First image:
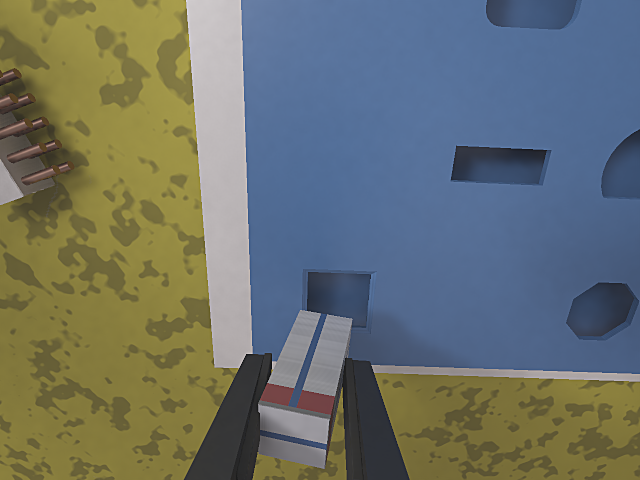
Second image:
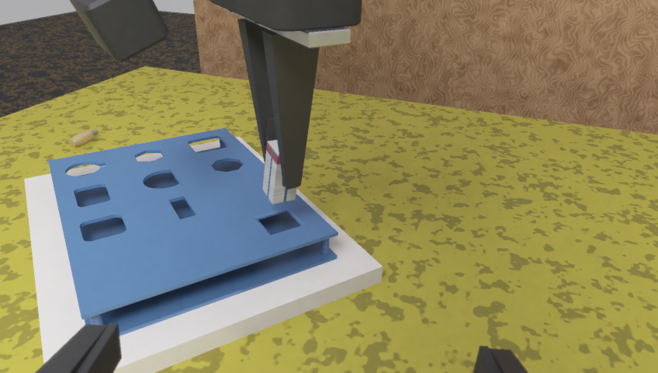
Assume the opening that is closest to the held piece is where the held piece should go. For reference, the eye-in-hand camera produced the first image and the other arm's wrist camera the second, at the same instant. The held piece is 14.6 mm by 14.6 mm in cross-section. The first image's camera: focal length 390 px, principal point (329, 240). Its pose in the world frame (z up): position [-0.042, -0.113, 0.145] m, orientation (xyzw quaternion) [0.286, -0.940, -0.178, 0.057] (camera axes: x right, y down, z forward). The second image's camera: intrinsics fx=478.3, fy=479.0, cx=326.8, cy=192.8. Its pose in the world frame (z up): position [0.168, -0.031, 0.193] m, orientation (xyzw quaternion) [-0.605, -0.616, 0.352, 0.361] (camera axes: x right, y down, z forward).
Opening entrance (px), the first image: (337, 302)
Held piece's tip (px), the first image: (324, 335)
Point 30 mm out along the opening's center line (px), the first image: (340, 361)
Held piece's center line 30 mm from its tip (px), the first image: (296, 423)
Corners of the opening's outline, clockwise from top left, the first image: (307, 273), (371, 275), (366, 329), (306, 327)
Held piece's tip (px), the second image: (278, 194)
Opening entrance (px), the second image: (279, 220)
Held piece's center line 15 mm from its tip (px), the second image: (281, 173)
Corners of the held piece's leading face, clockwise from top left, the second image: (262, 189), (284, 185), (295, 199), (272, 204)
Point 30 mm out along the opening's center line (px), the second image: (277, 177)
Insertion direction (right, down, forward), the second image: [-0.02, 0.87, 0.49]
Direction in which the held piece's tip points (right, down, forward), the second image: [-0.16, 0.79, 0.60]
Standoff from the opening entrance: 2.11 cm
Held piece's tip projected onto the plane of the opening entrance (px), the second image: (279, 224)
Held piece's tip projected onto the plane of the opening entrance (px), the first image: (324, 297)

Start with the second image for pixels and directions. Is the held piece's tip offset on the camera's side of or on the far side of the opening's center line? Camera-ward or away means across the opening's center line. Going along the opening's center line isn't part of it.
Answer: Camera's side

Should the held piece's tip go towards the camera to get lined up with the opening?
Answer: No

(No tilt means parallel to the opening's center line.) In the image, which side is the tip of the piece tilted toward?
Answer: Left

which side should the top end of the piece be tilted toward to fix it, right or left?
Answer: left

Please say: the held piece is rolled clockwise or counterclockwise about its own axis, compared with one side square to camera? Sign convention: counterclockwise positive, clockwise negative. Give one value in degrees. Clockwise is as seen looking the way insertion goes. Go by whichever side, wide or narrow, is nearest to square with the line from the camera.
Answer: 28

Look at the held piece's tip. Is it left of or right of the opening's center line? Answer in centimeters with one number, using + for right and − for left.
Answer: 0.03

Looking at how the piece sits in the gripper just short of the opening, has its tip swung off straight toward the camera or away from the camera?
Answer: Its tip has swung 9° away from the camera.
